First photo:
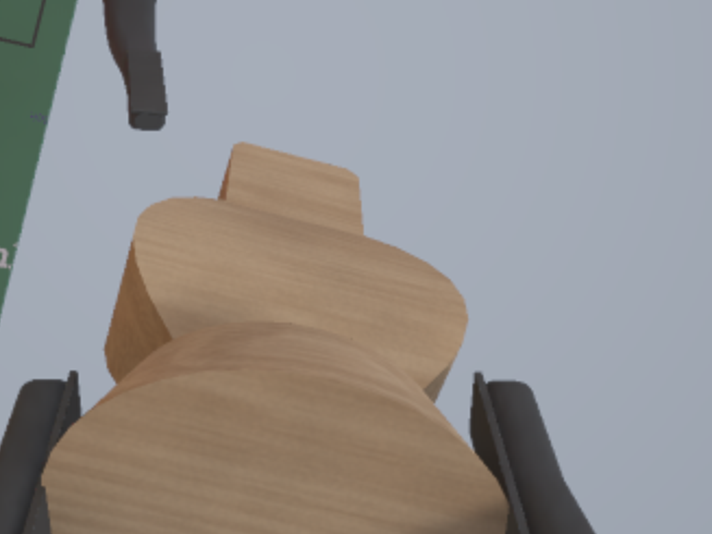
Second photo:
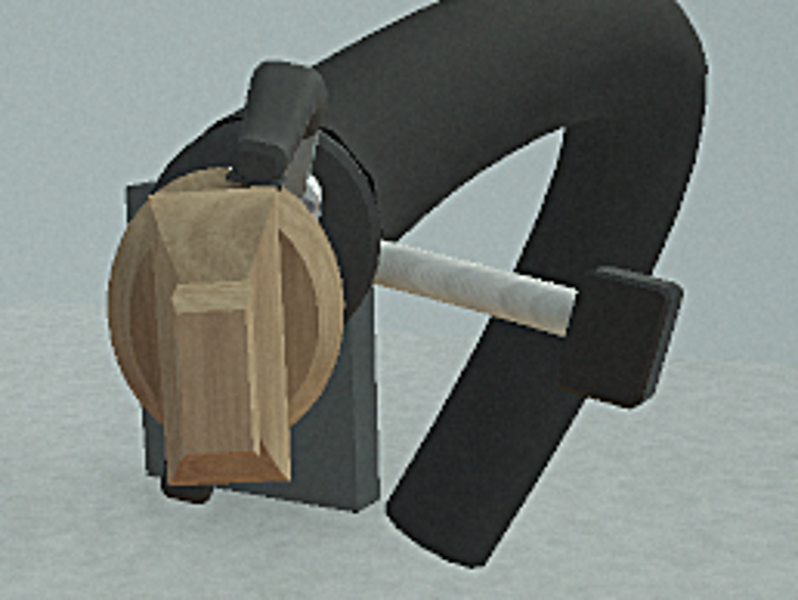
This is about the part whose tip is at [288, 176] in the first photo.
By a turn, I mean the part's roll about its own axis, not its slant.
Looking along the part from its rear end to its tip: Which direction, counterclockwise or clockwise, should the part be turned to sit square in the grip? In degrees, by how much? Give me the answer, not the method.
Counterclockwise, 15.6°
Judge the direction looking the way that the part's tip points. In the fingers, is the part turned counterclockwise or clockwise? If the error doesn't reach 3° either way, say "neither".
Clockwise
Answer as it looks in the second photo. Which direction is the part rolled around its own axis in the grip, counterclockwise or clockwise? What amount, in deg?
Counterclockwise, 15.6°
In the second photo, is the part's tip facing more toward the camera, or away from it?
Toward
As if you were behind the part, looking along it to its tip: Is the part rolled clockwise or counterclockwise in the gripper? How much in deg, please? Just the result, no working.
Clockwise, 15.6°
